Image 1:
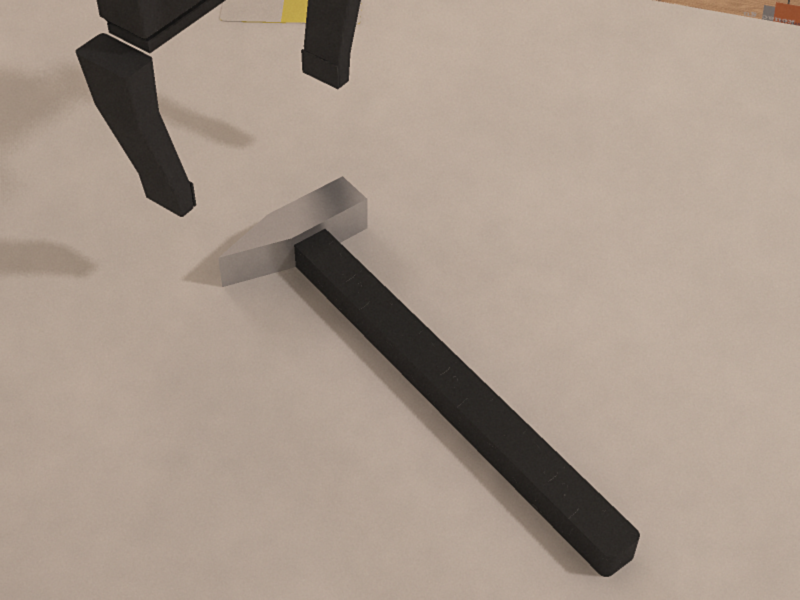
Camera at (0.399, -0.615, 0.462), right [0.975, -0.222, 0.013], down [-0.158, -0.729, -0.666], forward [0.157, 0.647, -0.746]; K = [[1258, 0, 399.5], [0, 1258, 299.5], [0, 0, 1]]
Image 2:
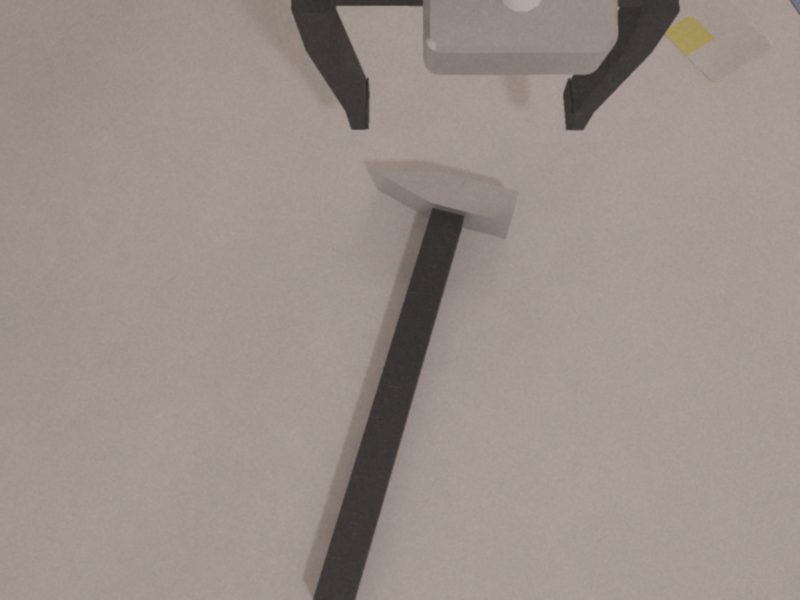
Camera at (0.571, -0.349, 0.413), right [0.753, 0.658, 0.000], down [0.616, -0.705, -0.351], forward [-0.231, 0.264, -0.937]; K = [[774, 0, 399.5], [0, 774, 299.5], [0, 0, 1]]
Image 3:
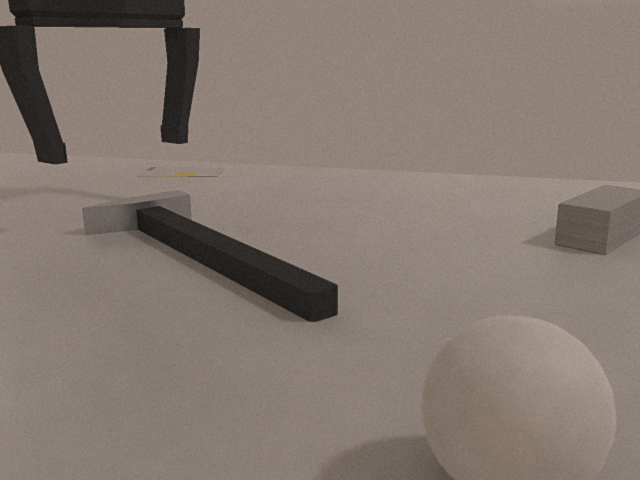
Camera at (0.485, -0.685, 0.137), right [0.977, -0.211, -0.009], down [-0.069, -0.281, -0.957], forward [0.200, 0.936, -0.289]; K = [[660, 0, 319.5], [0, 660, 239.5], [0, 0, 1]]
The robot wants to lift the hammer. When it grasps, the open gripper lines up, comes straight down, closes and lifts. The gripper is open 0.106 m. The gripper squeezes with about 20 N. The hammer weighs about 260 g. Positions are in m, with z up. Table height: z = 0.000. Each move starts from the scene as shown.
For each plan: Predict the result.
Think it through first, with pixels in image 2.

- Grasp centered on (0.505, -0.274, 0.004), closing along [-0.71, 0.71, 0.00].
Open fingertips: (392, 300) and (405, 492)
Their height above the table: 0.004 m
Way in: a finger hits the hammer at (406, 291).
Answer: A finger hits the hammer on the way in.

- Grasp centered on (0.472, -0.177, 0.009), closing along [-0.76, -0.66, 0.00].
Open fingertips: (374, 230) and (558, 231)
Their height above the table: 0.009 m
Way in: clear.
The fingers overlap it by 0.012 m from their tips.
Width at the pads: 0.052 m
Once gripped, the pads press on it about 10° from head-on.
Weight: about 260 g
Center of mass: (448, 229), 0.009 m horizontally from the middle of where it's gripped
The pads can hold that.
Answer: It's held firmly, and lifts cleanly.
